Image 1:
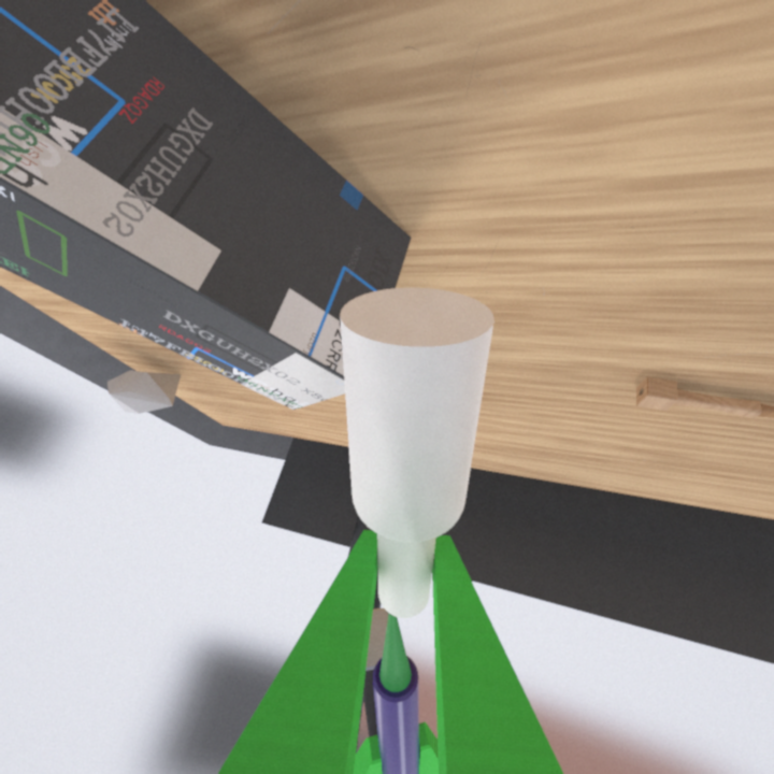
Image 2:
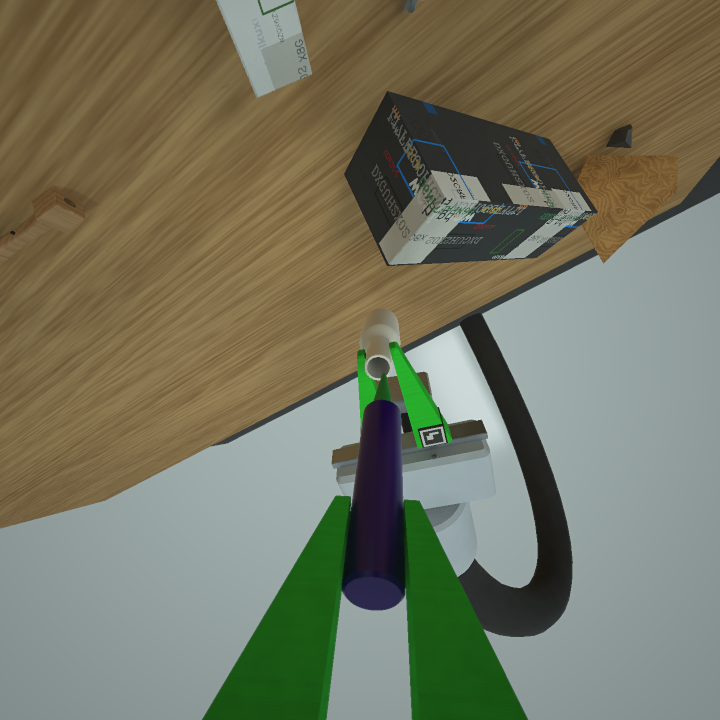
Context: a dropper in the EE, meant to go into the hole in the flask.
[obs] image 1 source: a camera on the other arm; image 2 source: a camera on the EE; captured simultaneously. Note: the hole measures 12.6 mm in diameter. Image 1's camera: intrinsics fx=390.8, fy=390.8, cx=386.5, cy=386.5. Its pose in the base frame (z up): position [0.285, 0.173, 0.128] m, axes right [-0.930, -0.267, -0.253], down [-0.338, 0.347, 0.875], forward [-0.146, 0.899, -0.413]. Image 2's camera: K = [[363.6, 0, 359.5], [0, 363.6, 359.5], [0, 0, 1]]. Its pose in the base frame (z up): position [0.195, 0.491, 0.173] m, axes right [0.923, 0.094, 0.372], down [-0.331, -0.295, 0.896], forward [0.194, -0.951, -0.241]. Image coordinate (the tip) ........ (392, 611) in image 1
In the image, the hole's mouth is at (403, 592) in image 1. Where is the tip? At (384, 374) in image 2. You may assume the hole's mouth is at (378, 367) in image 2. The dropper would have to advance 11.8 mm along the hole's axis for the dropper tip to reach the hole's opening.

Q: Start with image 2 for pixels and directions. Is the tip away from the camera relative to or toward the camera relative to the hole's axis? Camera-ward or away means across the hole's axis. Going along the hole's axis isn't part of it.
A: Toward
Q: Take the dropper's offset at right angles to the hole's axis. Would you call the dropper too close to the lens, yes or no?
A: Yes
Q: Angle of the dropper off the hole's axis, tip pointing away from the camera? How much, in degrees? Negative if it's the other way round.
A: -7
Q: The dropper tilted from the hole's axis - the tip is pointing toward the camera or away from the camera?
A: Toward
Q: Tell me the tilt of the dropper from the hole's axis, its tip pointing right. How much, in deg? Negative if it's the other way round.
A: 1
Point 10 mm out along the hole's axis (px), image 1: (403, 610)
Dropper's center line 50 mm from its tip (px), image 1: (396, 698)
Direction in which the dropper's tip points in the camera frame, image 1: [-0.04, -0.90, -0.43]
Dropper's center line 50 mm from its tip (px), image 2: (380, 437)
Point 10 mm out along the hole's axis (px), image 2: (377, 374)
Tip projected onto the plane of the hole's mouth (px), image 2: (384, 366)
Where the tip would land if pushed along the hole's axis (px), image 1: (392, 591)
